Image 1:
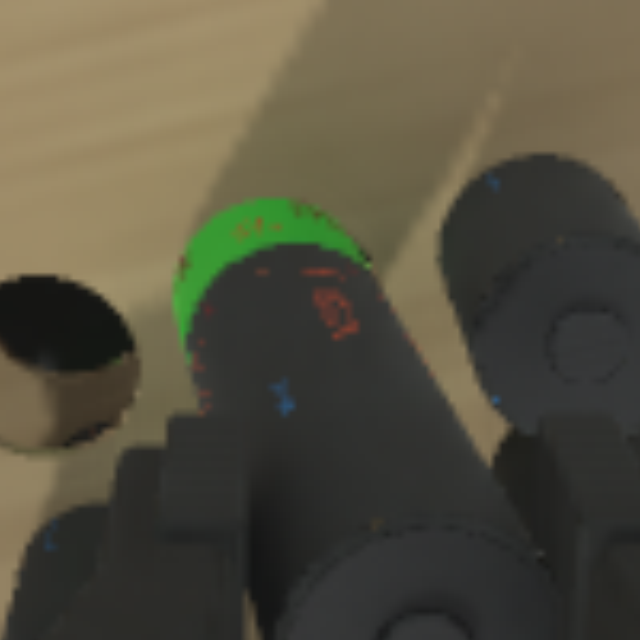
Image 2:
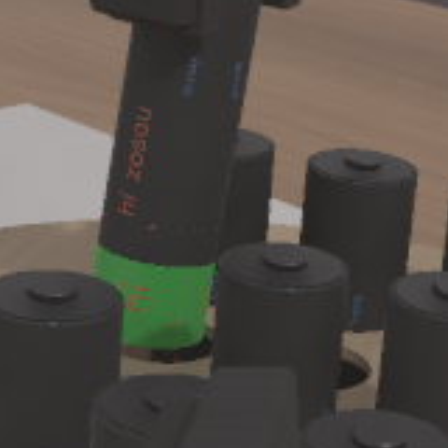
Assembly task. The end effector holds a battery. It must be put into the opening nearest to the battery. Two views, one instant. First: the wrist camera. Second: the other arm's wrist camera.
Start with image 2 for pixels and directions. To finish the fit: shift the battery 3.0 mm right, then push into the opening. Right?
Not yet. Tilt the battery's tail end 6 degrees left and 6 degrees to the near side, pivoting on its leading end. Then make that move, and guide it straight in.
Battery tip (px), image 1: (269, 290)
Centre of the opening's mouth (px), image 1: (286, 310)
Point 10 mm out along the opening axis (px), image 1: (288, 345)
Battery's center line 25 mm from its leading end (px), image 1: (312, 393)
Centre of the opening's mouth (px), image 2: (162, 338)
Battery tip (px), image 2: (143, 330)
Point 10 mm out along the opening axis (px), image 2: (166, 279)
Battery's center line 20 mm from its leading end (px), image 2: (164, 208)
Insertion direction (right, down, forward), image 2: [-0.13, 0.93, 0.35]
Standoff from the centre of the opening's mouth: 1.3 mm
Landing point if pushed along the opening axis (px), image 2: (143, 337)
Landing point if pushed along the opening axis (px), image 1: (269, 286)
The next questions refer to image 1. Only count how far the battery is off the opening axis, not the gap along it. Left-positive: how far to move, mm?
-1.6 mm
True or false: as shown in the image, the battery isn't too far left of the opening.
False
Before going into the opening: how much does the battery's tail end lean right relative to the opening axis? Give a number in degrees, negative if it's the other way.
8
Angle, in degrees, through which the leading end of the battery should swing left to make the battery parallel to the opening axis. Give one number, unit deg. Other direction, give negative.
-8
